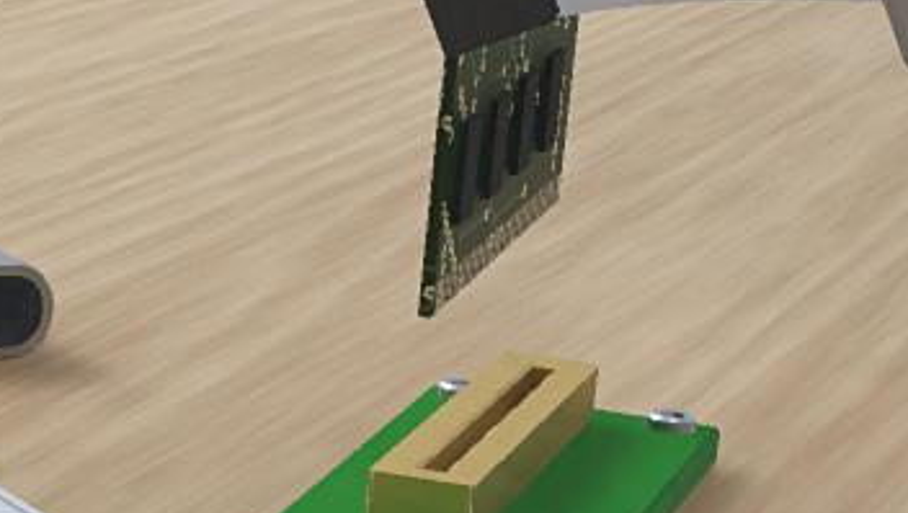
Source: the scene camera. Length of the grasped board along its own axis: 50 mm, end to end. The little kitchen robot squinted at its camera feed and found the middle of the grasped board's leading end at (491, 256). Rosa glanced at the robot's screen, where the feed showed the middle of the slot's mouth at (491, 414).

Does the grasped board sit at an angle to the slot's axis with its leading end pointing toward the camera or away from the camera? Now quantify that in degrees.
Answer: away, 3.5°
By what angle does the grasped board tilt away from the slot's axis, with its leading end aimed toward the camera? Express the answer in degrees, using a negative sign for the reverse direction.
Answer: -3.5
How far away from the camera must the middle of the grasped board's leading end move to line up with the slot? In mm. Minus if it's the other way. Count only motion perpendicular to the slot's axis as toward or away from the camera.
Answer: -2
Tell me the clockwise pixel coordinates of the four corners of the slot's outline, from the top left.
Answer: (418, 467), (534, 362), (556, 366), (443, 471)
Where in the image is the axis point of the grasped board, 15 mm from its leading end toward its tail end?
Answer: (504, 134)
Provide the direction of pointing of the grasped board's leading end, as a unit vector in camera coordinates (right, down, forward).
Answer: [-0.04, 0.94, 0.34]
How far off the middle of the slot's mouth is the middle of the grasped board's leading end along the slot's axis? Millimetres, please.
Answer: 19 mm
